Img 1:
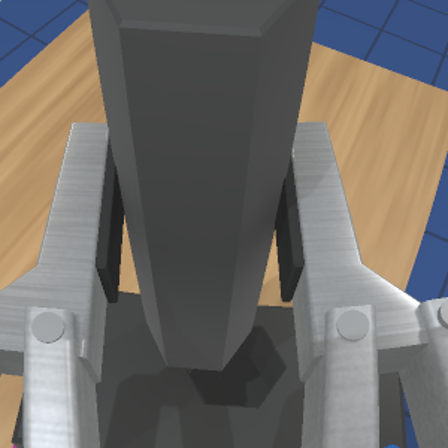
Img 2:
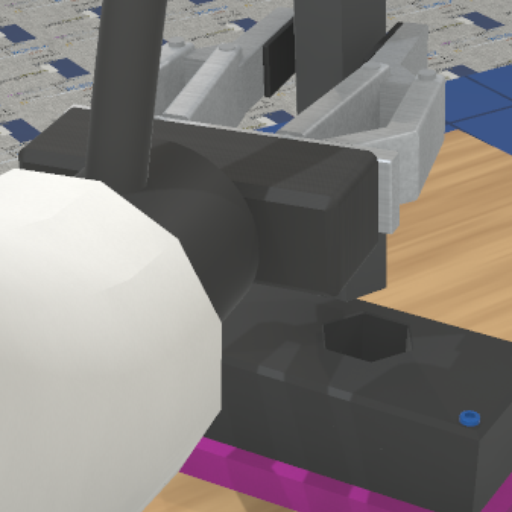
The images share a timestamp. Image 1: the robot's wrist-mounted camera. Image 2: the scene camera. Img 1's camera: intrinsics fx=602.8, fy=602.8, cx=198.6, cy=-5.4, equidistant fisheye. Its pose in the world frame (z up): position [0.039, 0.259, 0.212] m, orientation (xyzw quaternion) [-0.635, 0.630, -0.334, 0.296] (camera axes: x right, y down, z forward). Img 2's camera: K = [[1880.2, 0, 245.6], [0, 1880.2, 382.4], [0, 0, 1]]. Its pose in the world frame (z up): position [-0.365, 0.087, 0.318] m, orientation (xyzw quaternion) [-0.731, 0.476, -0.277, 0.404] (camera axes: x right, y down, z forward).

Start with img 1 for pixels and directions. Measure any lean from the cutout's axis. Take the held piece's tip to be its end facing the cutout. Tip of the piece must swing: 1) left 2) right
1

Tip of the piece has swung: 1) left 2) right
2

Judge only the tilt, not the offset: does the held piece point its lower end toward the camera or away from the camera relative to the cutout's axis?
away

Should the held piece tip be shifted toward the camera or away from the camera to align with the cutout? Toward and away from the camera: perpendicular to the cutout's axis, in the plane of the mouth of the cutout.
toward

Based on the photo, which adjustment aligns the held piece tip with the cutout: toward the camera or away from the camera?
toward

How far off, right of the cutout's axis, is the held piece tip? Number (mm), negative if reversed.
-12.0
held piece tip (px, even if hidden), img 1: x=198, y=327
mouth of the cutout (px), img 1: x=234, y=364
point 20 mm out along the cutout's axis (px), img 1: x=242, y=341
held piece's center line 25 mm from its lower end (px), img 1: x=198, y=294
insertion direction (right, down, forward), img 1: [-0.05, 0.80, 0.60]
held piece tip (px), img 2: x=343, y=279
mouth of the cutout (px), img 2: x=367, y=336
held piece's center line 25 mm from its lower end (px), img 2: x=342, y=203
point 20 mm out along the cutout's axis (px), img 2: x=370, y=276
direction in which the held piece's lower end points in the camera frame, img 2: [0.04, 0.84, 0.54]
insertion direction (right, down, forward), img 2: [-0.02, 0.85, 0.52]
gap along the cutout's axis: 13.4 mm
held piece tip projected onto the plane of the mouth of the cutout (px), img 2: x=341, y=318
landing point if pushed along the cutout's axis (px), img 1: x=196, y=343

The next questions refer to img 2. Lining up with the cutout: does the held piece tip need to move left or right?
right

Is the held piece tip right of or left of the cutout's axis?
left
